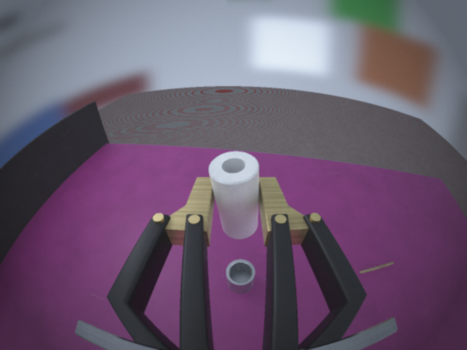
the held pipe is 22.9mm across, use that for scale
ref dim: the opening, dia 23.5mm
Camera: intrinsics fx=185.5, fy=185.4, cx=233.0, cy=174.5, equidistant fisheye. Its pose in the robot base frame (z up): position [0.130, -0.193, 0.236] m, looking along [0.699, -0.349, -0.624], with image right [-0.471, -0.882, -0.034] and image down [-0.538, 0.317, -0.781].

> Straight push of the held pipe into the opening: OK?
No. Swing the held pipe's top 3° right and 4° farther from the camera, pivoting on its leading end. Shift the held pipe 2 mm farther from the camera. Then guide it straight in.

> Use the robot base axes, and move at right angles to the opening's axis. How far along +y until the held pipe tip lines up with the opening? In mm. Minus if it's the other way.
-1

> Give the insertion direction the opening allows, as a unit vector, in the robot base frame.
[0.00, 0.00, -1.00]

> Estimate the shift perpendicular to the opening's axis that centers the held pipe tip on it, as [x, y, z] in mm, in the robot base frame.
[2.0, -1.2, 0.0]

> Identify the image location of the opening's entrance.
(240, 271)

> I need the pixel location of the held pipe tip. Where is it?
(239, 223)

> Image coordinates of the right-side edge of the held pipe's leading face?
(257, 222)

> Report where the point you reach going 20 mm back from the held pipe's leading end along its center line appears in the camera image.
(237, 204)

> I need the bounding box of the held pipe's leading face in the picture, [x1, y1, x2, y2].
[222, 209, 257, 239]

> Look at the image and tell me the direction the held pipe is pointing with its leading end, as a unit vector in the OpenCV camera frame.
[0.08, 0.73, 0.67]

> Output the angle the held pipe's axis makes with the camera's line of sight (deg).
33

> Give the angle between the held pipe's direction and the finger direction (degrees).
83

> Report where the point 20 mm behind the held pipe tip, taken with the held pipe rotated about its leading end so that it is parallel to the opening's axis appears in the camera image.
(239, 202)

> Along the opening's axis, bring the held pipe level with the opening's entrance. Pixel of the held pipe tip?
(240, 273)
